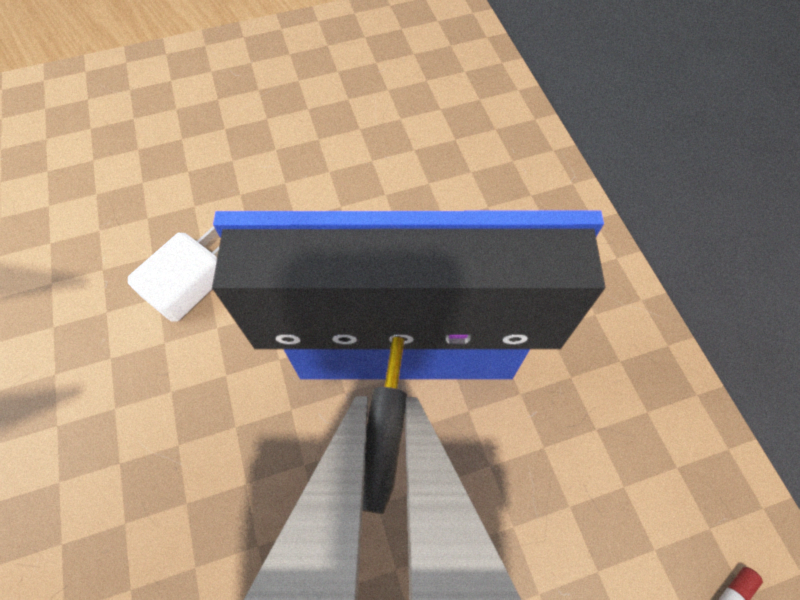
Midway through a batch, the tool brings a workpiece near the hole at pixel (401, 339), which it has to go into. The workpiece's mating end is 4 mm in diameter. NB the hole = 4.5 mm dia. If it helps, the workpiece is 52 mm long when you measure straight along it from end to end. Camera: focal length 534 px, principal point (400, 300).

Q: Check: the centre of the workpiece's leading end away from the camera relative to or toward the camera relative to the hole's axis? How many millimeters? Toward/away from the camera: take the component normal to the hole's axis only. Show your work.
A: Tip at (398, 337), hole at (401, 339)
Gap along the axis ≈ 3.8 mm
Pushed straight in, it lands at (398, 326)
Its miss has a component of 12.8 px toward the camera
Scale that way ≈ 1.17 px/mm
Offset = 12.8 / 1.17 = 10.9 mm
Answer: Toward, 10.9 mm
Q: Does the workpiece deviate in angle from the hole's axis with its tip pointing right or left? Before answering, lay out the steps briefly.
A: Tip at (398, 337)
50 mm back along its center line: (372, 503)
If it were straight, that would be at (397, 505)
The difference has a component of 25.1 px left
At about 3.6 px/mm, that's 25.1 / 3.6 = 7.0 mm
Its tail end leans asin(7.0 / 50) = 8° that way, so its tip points right
Answer: Right
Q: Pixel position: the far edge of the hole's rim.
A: (401, 341)
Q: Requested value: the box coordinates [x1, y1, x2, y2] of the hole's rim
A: [394, 336, 407, 341]
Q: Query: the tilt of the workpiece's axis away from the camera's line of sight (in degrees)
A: 69°
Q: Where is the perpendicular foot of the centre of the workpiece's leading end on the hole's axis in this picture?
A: (401, 349)
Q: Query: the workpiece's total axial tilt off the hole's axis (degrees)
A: 8°
